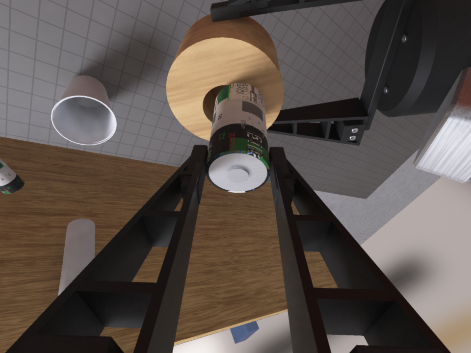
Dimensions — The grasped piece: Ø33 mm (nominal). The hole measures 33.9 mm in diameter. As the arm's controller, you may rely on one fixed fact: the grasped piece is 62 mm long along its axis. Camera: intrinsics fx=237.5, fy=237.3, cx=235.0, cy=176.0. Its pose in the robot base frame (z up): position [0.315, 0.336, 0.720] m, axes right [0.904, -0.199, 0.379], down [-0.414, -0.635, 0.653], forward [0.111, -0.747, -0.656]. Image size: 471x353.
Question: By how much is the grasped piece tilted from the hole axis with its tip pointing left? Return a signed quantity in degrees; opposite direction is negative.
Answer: 0.0

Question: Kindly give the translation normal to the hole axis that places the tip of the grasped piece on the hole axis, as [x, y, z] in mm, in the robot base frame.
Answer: [-8.4, -1.6, -3.8]

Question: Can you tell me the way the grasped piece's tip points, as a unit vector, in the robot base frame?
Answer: [0.41, 0.00, -0.91]

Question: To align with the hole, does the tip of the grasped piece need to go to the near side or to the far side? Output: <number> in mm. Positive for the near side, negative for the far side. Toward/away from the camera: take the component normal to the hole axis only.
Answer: -3.9

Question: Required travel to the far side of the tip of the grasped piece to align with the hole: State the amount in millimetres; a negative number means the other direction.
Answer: +3.9

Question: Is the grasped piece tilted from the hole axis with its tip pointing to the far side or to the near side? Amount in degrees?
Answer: 0.0 deg

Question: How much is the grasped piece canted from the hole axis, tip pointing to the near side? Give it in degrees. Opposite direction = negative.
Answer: 0.0

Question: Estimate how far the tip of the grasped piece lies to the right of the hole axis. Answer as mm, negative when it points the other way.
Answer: +8.5

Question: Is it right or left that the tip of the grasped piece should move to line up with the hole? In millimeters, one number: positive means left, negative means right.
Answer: +8.5

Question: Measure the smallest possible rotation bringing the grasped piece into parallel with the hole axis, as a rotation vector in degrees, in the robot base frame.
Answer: [0, 0, 0]
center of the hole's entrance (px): (227, 107)
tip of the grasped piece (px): (239, 105)
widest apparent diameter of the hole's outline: 49 px
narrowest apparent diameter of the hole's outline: 42 px
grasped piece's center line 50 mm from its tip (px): (238, 158)
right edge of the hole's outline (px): (251, 109)
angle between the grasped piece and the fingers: 12.3 deg
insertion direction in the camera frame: [0.03, -0.77, 0.64]
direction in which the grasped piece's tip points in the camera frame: [0.03, -0.77, 0.64]
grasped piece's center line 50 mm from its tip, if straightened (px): (238, 158)
